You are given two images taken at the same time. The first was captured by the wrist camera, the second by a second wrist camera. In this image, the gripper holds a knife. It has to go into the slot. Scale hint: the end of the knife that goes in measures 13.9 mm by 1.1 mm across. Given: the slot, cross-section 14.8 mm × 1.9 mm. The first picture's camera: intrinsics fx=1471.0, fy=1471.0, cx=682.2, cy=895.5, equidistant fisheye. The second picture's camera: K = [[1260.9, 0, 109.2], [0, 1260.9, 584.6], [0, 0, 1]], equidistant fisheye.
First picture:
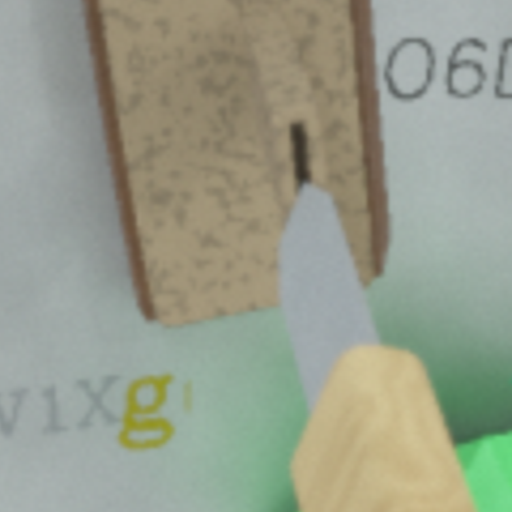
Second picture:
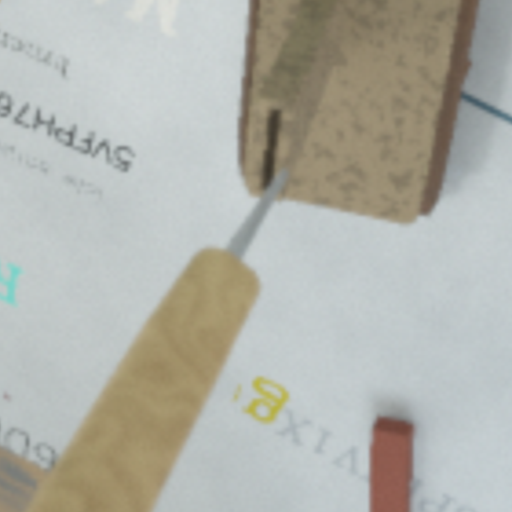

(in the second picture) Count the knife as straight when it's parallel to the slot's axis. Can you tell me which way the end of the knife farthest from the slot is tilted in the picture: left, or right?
Left
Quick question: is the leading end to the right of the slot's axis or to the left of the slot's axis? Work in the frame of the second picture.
right
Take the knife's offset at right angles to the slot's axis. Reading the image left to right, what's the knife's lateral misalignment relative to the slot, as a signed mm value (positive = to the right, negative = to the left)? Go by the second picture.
+2.2 mm
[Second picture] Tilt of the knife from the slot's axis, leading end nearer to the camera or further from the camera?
further
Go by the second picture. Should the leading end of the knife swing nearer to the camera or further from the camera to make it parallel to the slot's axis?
nearer
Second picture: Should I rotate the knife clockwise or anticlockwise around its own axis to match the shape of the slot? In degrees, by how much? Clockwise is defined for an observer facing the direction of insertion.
26 degrees anticlockwise
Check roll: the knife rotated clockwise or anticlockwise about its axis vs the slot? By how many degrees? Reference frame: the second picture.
26 degrees clockwise
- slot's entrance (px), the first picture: (303, 177)
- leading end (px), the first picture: (294, 211)
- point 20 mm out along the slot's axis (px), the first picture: (321, 235)
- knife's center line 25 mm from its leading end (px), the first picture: (327, 326)
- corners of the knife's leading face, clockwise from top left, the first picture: (304, 182), (308, 183), (284, 240), (280, 239)
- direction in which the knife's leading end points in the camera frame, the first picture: [-0.33, -0.81, 0.49]
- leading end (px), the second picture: (269, 188)
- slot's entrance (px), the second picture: (270, 151)
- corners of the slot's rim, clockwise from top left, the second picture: (268, 108), (280, 111), (271, 191), (259, 189)
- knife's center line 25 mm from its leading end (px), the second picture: (231, 255)
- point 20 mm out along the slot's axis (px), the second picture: (242, 215)
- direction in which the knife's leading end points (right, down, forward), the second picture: [0.31, -0.61, 0.73]
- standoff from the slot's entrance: 11.2 mm
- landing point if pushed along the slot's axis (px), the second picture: (284, 153)
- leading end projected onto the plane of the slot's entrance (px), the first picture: (285, 181)
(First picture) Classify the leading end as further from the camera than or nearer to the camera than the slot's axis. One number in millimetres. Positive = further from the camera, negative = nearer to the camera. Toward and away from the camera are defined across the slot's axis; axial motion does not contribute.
-0.3
